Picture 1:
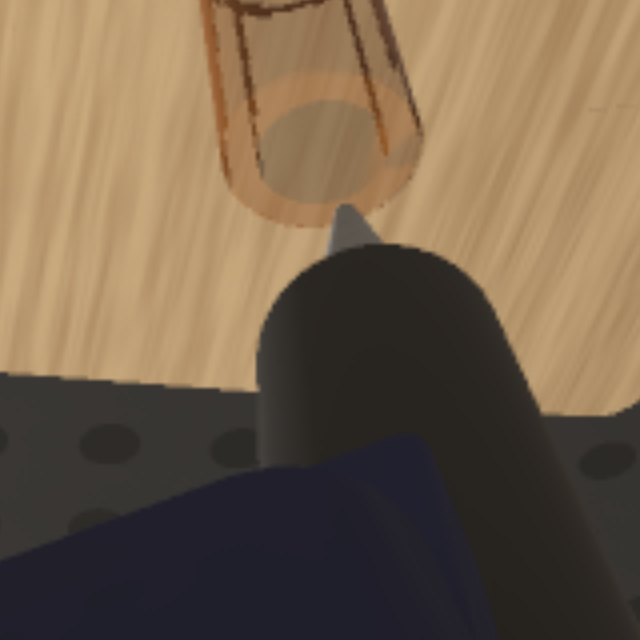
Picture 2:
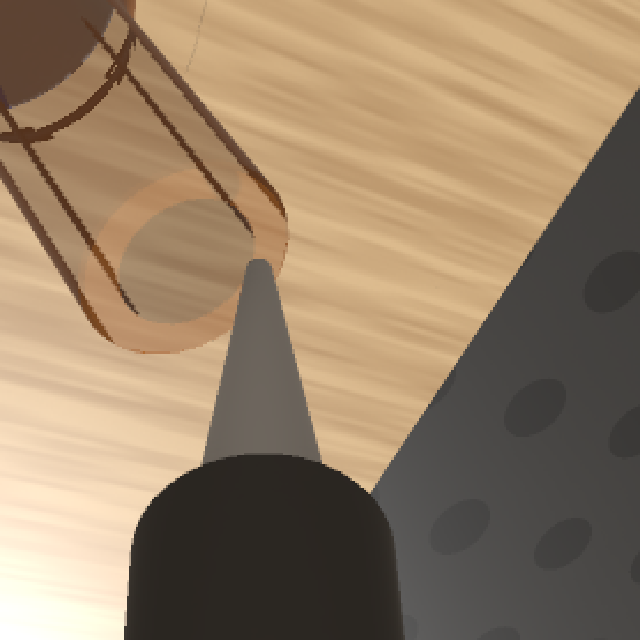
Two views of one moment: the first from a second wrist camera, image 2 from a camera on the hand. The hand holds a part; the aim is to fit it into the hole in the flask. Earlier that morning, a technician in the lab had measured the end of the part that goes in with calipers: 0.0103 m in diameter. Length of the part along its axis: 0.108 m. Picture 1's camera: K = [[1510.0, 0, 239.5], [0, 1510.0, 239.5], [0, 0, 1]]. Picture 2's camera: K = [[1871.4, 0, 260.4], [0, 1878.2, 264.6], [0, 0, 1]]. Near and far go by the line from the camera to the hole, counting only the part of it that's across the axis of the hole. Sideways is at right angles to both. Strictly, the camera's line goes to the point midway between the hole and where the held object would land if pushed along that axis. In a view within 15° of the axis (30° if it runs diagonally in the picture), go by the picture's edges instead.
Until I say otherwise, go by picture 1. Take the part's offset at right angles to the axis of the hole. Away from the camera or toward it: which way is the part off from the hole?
away
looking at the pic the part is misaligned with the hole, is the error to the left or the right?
to the right
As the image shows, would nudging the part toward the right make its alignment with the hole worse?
Yes
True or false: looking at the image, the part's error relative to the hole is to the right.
True
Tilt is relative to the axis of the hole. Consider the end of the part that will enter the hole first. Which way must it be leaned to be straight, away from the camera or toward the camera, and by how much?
Toward the camera, 24°
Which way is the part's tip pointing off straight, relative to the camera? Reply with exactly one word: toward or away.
away
